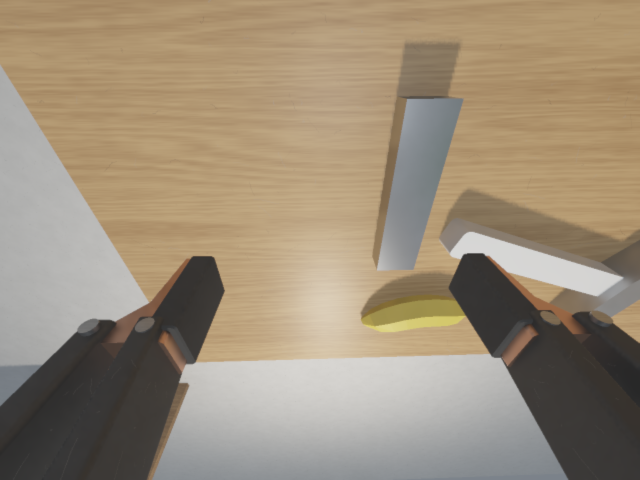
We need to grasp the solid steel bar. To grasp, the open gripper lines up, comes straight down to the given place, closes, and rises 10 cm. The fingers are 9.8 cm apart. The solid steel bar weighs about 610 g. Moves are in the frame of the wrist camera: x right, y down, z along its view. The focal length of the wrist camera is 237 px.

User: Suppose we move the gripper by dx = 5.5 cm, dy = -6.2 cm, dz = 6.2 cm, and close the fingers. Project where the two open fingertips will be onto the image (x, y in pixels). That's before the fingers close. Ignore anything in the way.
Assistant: [340, 169] and [483, 169]

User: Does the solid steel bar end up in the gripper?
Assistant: Yes

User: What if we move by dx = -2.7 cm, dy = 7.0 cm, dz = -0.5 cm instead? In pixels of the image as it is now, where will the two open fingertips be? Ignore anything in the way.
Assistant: [147, 454] and [394, 446]

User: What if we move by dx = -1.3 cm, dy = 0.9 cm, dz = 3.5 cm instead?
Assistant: [223, 282] and [397, 279]
